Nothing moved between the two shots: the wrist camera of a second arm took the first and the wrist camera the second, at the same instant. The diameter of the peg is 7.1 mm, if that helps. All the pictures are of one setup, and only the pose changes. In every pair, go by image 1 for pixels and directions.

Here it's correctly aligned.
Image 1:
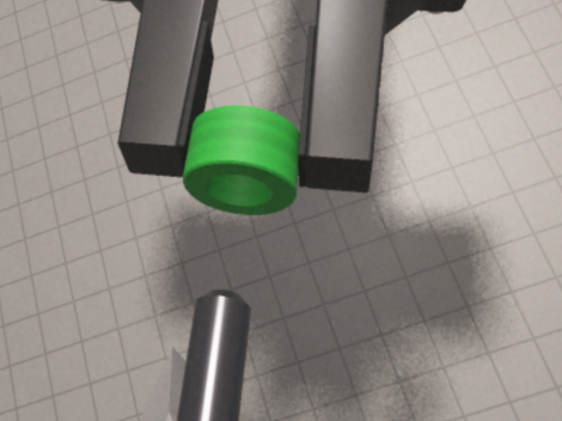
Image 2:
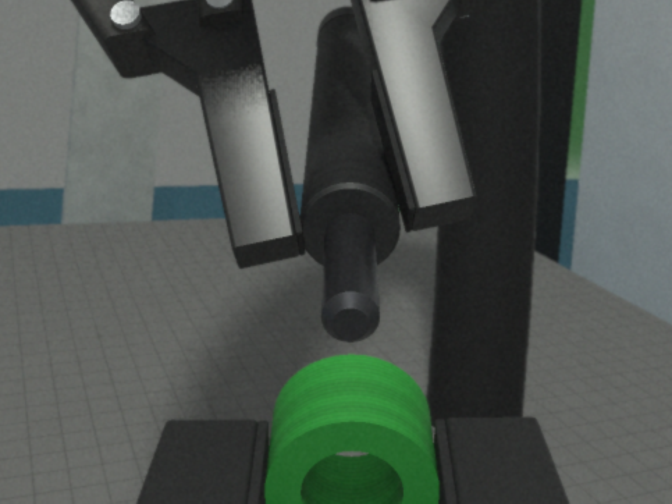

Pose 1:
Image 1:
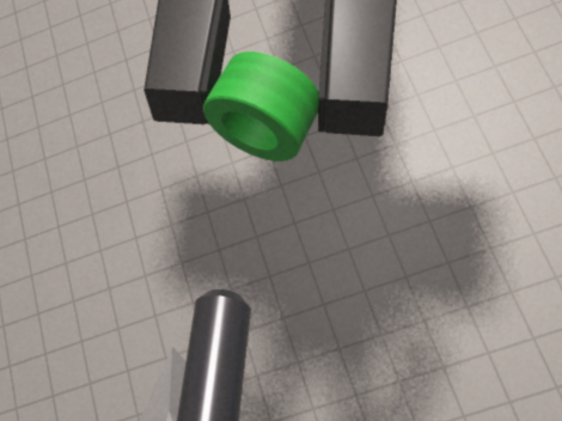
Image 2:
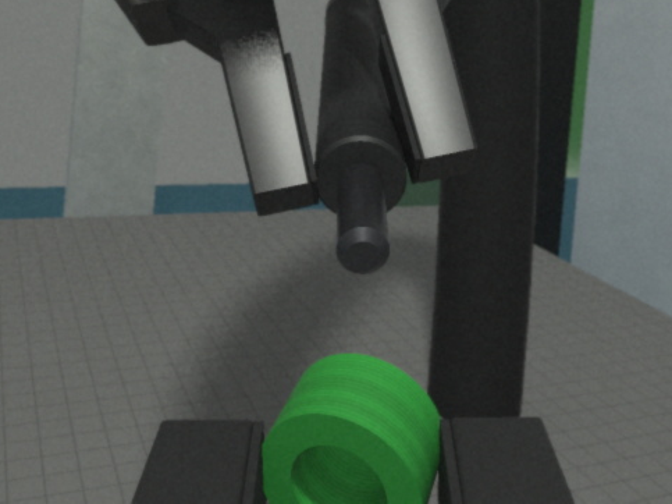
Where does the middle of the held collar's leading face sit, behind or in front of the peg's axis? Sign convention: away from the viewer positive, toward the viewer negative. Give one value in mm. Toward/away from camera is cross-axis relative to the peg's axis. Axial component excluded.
2.2

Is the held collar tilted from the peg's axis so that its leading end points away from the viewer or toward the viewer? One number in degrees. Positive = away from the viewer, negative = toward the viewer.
4.1
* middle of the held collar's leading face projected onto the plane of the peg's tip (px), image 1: (226, 301)
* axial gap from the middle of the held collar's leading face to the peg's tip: 25.8 mm
